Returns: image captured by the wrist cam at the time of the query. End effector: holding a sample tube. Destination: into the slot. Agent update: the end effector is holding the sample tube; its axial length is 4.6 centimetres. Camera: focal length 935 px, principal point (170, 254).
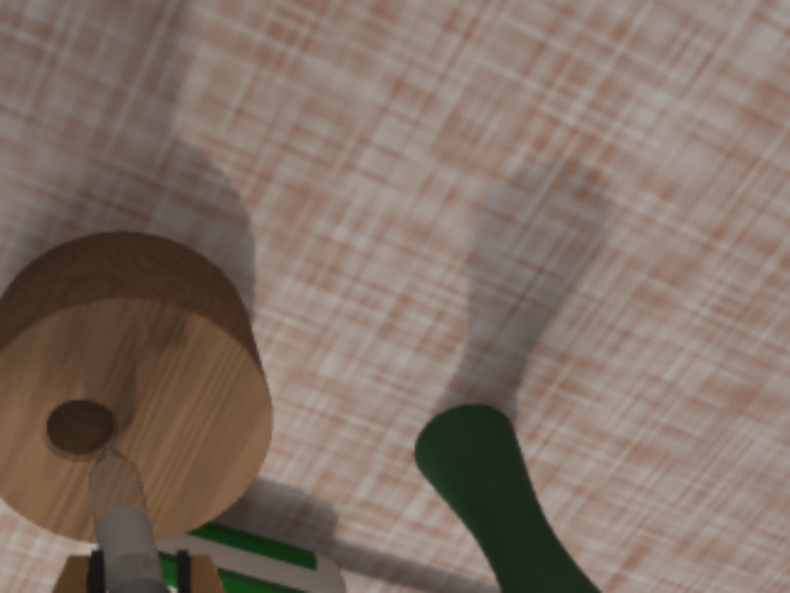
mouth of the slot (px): (80, 430)
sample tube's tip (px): (108, 450)
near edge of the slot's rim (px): (80, 402)
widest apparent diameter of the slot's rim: 68 px
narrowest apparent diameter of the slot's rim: 55 px
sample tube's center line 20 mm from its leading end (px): (121, 518)
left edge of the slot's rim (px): (46, 430)
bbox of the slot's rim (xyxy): [46, 402, 113, 457]
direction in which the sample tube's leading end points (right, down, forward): [-0.17, -0.42, 0.89]
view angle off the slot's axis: 37 deg
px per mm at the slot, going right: 5.1
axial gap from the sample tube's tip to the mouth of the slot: 1.8 mm
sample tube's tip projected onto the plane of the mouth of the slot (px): (108, 444)
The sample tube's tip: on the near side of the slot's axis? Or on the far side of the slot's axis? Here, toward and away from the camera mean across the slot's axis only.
far side
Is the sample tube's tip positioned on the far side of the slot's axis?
yes
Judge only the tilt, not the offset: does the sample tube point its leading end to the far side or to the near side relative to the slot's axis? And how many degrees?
far side, 1 deg
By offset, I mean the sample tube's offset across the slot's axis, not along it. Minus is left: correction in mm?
-5.7 mm
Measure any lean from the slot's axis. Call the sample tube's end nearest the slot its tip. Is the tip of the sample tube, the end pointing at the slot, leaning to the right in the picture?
No
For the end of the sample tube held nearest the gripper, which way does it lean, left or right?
right
